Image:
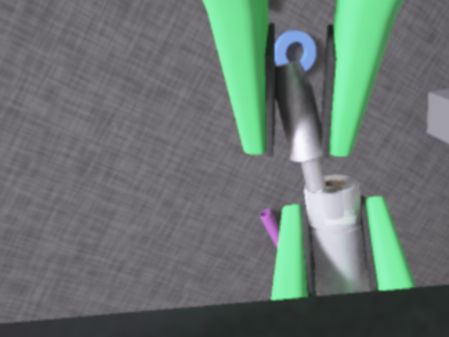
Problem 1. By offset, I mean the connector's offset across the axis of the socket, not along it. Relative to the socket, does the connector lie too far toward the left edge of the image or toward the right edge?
It lies too far toward the left edge.

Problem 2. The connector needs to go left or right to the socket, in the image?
Right

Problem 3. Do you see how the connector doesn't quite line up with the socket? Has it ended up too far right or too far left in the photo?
It's ended up too far left.

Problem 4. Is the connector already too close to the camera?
Yes

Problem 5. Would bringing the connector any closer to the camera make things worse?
Yes

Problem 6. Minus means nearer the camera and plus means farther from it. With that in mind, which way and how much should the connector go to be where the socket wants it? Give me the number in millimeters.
+12.4 mm

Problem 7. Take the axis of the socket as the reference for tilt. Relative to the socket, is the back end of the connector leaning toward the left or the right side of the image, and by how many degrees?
Toward the left side, 6 degrees

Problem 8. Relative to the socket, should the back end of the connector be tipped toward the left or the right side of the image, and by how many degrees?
Toward the right side, 6 degrees

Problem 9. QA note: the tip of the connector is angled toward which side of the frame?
Right
